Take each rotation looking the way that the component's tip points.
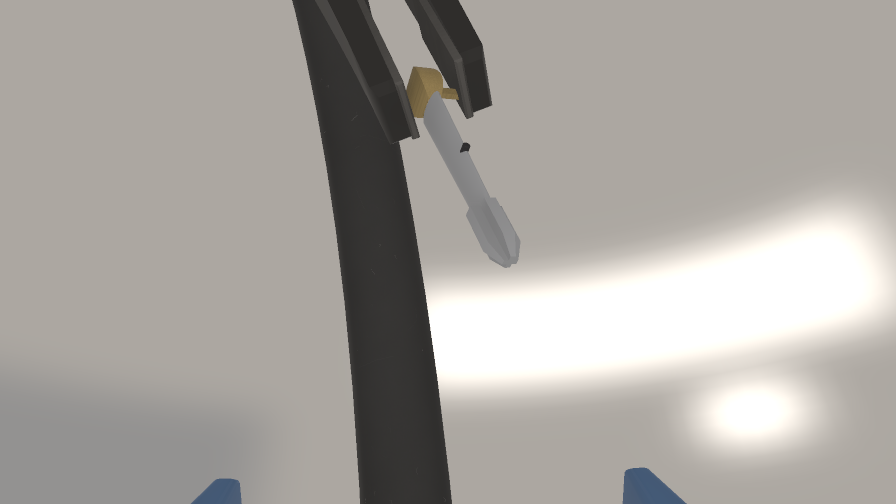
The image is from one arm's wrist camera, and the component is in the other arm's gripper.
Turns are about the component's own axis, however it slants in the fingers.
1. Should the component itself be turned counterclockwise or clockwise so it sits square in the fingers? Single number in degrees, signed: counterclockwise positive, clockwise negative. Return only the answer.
-30
